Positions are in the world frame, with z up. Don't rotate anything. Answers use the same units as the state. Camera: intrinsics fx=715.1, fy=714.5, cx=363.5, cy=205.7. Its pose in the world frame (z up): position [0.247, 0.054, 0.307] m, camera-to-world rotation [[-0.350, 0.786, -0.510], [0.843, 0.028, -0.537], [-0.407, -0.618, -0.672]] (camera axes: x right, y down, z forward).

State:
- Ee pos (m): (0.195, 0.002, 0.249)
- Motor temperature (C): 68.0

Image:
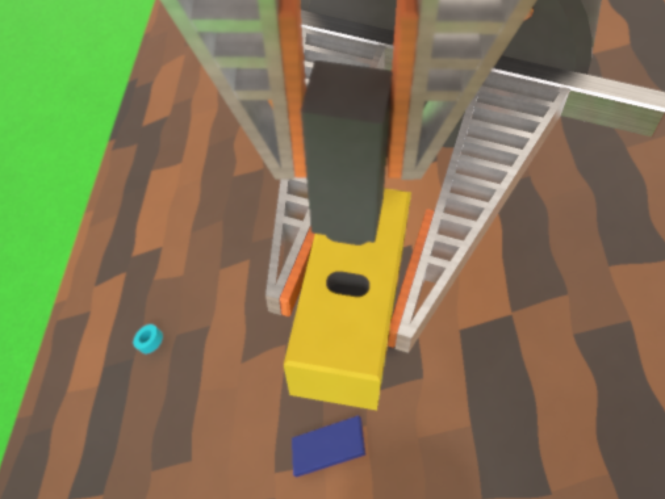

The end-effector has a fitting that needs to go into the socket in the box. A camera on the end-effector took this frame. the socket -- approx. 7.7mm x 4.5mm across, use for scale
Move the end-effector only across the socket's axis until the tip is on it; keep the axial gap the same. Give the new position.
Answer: (0.195, 0.002, 0.249)
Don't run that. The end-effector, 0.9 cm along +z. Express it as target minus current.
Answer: (0.000, 0.000, 0.009)
